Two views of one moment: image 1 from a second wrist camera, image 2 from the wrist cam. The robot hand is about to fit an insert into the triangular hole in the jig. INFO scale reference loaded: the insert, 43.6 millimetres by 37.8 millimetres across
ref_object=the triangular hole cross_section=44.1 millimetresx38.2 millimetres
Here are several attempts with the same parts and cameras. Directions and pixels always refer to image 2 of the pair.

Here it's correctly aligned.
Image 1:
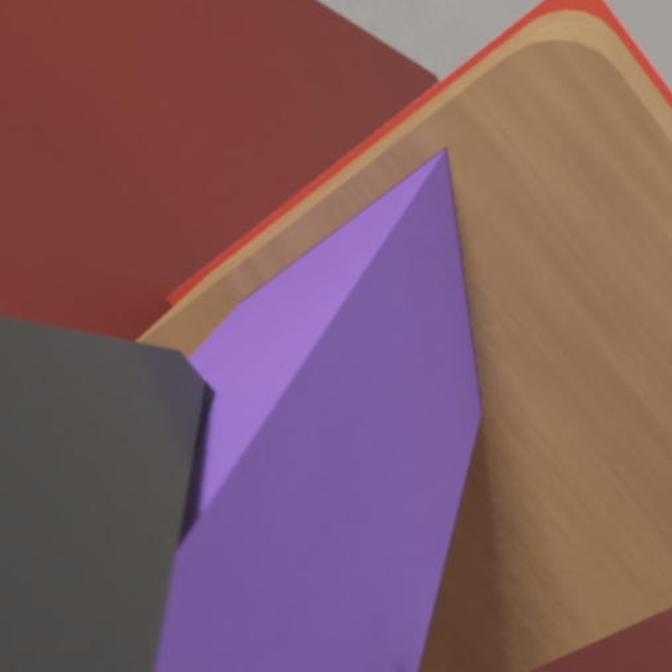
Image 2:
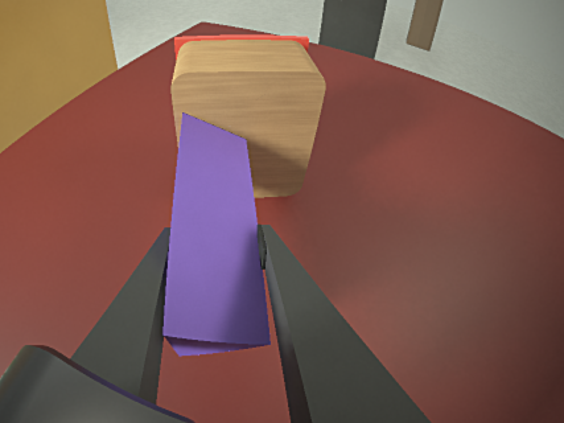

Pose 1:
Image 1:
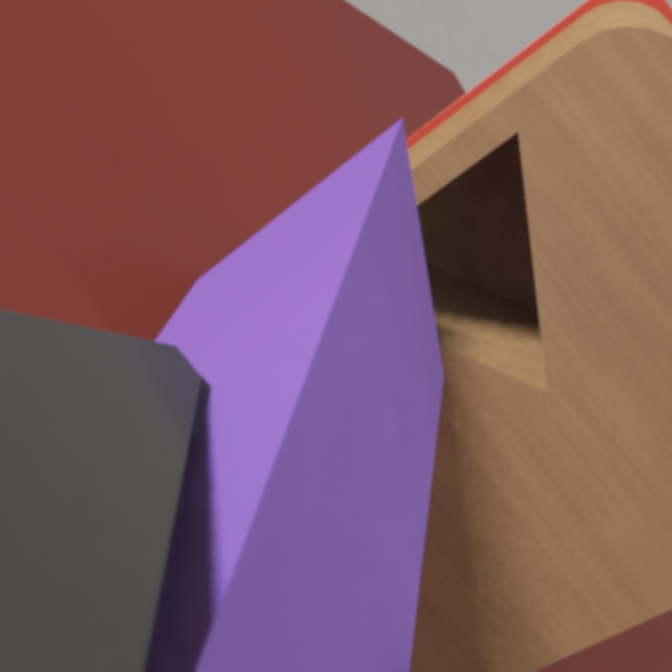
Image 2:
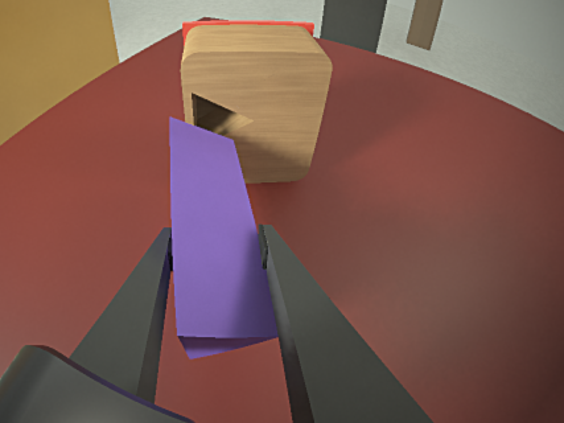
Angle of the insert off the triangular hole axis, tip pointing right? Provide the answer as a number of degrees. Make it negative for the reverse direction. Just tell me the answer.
-6
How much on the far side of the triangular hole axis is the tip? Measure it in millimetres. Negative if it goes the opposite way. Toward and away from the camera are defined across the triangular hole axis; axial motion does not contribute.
11.1
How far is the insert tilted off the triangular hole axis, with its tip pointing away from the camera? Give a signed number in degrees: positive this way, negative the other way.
2
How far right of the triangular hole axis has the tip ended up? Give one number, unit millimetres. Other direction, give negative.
-12.4
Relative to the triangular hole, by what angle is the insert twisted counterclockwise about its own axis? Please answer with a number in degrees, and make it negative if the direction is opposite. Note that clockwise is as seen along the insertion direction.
0

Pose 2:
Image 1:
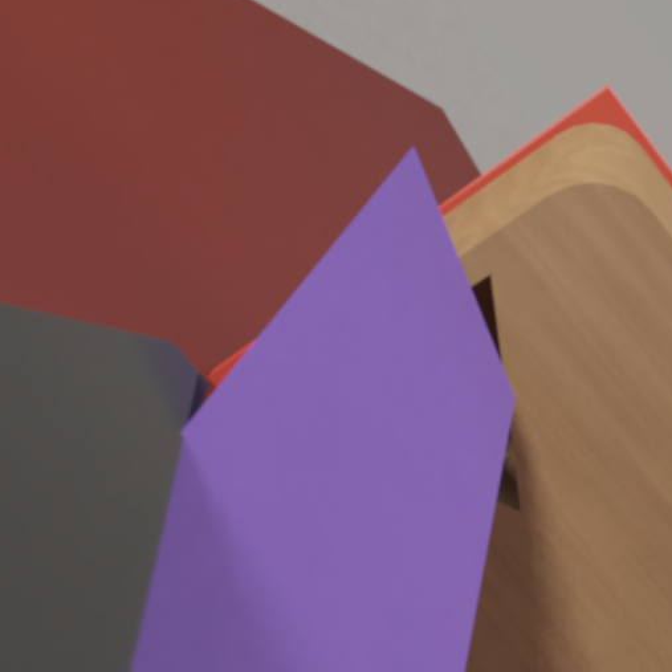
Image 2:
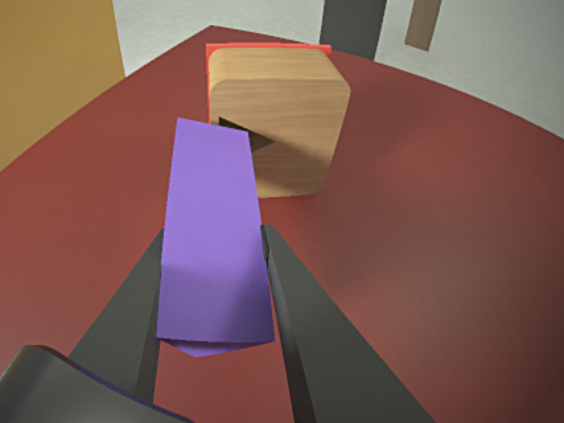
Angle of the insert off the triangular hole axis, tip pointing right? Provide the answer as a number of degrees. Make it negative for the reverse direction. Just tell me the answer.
1
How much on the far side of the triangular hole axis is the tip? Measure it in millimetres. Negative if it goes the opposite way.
-9.6
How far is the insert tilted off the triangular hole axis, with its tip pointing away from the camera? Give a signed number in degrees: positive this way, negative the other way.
0
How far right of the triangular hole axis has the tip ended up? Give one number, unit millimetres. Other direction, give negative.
-19.2
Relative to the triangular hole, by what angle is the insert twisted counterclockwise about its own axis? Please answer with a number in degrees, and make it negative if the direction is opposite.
14

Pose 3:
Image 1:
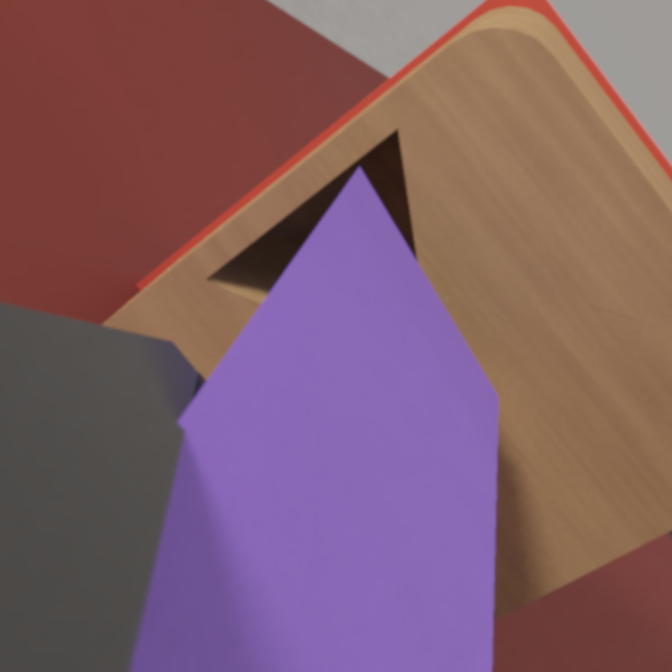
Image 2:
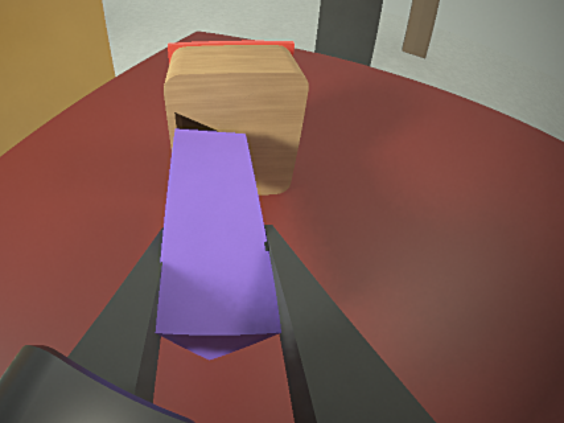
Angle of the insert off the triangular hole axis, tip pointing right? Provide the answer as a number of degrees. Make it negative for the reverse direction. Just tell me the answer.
-1
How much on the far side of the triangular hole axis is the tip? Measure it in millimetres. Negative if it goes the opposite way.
-0.9
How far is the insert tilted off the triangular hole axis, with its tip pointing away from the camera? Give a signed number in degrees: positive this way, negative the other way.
3
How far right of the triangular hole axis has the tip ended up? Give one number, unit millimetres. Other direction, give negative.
7.7
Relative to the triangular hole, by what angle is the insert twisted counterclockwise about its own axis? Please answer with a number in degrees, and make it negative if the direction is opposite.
22

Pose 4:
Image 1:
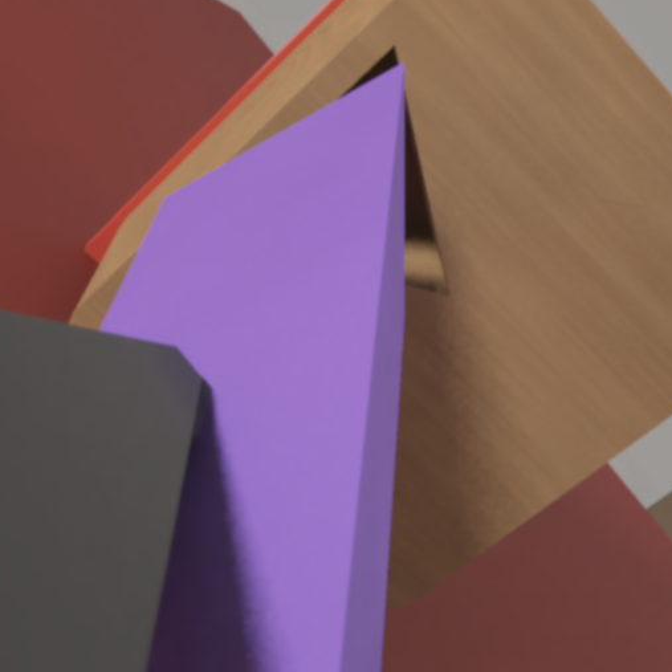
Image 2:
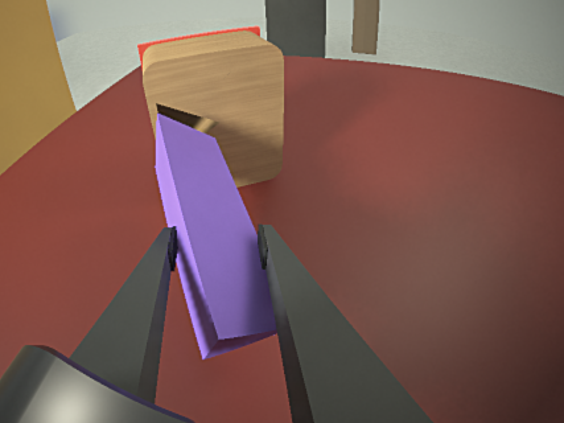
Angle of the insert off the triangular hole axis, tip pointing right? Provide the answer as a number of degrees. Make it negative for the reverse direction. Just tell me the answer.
-2
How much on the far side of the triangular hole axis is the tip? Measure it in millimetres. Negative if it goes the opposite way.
0.9
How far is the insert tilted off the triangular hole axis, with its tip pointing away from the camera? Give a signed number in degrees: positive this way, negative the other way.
-11
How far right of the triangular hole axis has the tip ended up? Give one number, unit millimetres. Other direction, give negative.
-4.9
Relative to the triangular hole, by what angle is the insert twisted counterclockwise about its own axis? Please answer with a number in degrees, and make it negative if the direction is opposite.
-12

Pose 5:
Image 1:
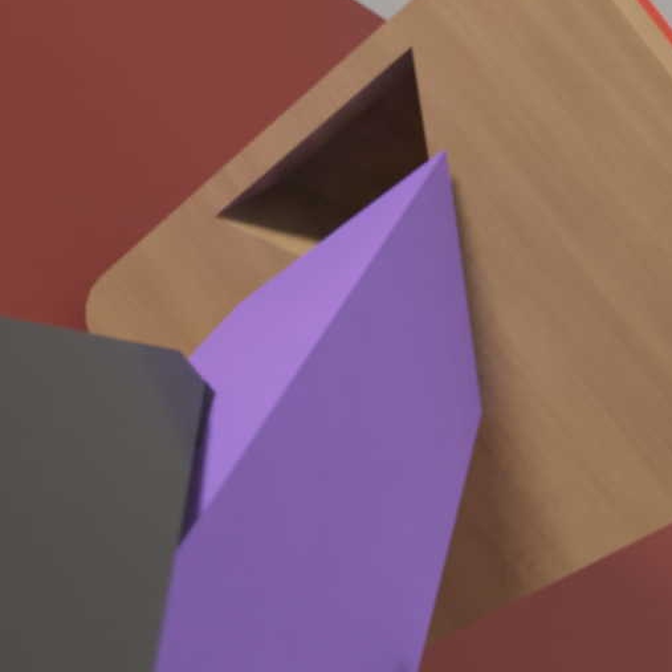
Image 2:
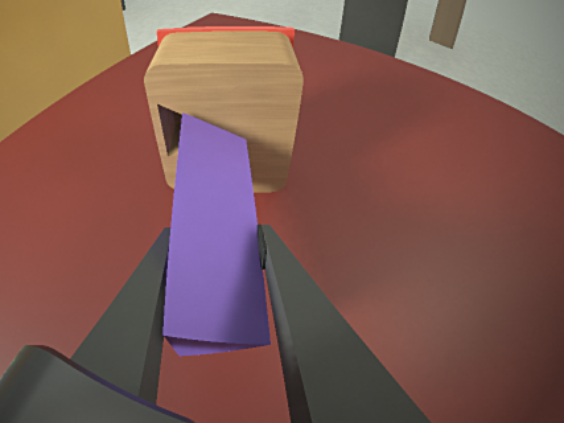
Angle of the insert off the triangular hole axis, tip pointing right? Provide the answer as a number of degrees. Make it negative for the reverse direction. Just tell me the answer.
-4
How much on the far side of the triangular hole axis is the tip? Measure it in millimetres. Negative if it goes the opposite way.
1.8
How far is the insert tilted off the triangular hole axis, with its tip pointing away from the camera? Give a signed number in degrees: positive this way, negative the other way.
2
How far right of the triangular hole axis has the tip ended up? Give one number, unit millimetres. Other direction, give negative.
15.2
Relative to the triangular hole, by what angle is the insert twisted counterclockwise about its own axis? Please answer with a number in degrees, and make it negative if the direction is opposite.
-1
